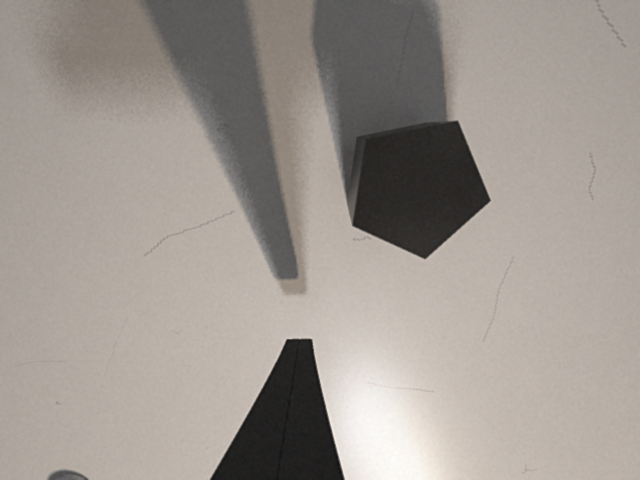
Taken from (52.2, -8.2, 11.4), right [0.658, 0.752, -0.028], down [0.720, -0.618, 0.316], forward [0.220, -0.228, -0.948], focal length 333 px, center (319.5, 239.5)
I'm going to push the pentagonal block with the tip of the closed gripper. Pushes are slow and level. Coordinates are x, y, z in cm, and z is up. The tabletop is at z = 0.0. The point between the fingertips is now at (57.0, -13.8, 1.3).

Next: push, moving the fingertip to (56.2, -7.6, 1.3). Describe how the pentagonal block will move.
It slides, and turns counterclockwise by about 30° (seen from above).
